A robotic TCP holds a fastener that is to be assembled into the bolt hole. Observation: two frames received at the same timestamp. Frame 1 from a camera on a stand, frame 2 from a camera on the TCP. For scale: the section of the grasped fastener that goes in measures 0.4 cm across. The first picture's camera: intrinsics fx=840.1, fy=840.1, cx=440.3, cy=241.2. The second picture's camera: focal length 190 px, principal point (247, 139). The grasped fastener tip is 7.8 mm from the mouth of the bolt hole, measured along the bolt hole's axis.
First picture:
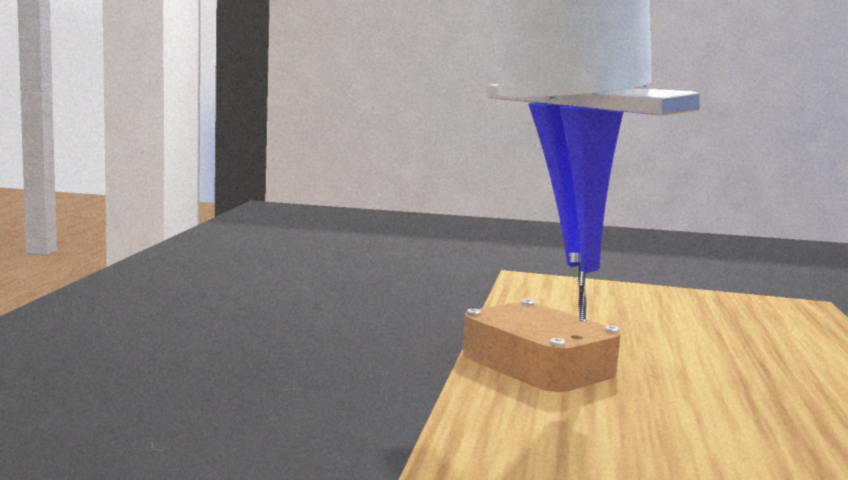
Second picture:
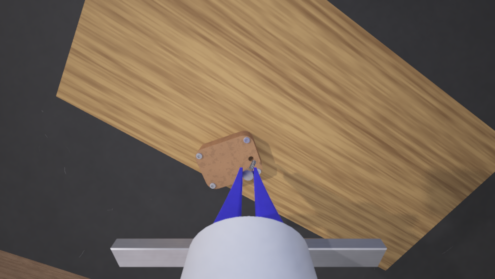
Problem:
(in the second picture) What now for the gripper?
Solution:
Tilt the fastener's back end 13° to the right, pivoting on its leading end. Move the fastener 2.8 mm to the left. Then guide it straight in.
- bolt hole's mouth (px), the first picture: (577, 337)
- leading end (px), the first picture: (582, 321)
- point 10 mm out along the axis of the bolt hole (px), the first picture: (579, 314)
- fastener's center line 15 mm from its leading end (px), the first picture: (582, 284)
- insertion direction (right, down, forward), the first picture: [-0.06, 0.98, 0.19]
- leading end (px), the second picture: (254, 161)
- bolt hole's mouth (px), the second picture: (251, 158)
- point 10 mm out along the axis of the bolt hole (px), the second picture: (251, 163)
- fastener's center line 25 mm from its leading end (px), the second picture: (248, 173)
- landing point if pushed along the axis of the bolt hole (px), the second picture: (253, 158)
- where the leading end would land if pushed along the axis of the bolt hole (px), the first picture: (580, 339)
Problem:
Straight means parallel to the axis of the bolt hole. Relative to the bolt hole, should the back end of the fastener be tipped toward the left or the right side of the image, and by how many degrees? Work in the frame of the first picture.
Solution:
Toward the right side, 6 degrees
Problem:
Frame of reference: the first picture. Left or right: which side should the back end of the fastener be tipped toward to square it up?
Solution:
Right
